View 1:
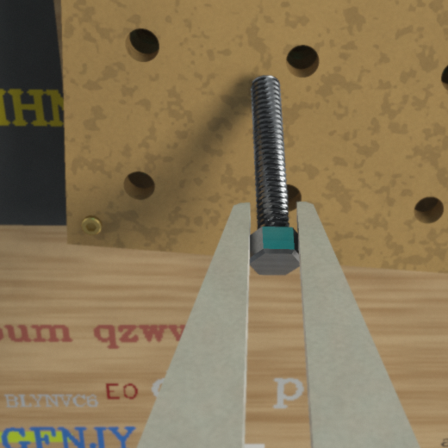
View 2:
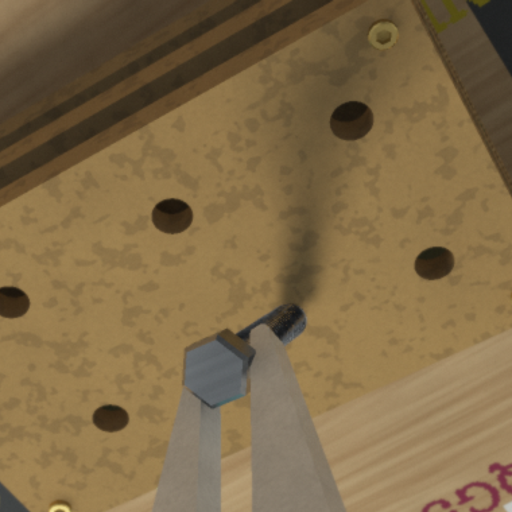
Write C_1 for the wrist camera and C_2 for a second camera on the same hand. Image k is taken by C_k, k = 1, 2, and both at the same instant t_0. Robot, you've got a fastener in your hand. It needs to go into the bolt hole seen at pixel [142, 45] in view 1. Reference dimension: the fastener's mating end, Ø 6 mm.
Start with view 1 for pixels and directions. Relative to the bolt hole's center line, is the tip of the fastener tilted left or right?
left

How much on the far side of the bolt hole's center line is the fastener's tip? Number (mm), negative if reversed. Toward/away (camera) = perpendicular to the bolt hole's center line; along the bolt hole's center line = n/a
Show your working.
View 1: tip at (265, 83), bolt hole at (142, 45)
View 2: tip at (290, 319), bolt hole at (434, 263)
Let g be the gap along the axis, d the offset away from view 1's camera, and s the offset to the right in view 1
s ≈ 25.2 mm
In view 1 it looks -4.6 mm out along the axis: 0.29 g + 0.92 d - 0.25 s = -4.6
In view 2 it looks 2.0 mm out along the axis: 0.59 g - 0.81 d + 0.04 s = 2.0
Solving: g = 2.9 mm, d = 0.9 mm
Answer: 0.9

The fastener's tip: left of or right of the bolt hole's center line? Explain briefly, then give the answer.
Tip at (265, 83), bolt hole at (142, 45)
Gap along the axis ≈ 2.9 mm
Pushed straight in, it lands at (265, 79)
Its miss has a component of 127.2 px right
Scale that way ≈ 5.05 px/mm
Offset = 127.2 / 5.05 = 25.2 mm
Answer: right

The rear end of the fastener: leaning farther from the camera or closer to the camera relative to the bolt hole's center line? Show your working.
Tip at (265, 83)
30 mm back along its center line: (272, 211)
If it were straight, that would be at (267, 137)
The difference has a component of 81.6 px farther from the camera
At about 5.28 px/mm, that's 81.6 / 5.28 = 15.5 mm
Its rear end leans asin(15.5 / 30) = 31° that way, so its tip points closer to the camera
Answer: farther
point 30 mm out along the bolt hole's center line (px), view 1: (119, 92)
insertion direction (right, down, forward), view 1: [-0.04, -0.48, 0.88]
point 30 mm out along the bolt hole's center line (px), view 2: (468, 378)
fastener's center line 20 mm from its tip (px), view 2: (256, 343)
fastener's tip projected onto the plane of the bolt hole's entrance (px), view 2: (289, 309)
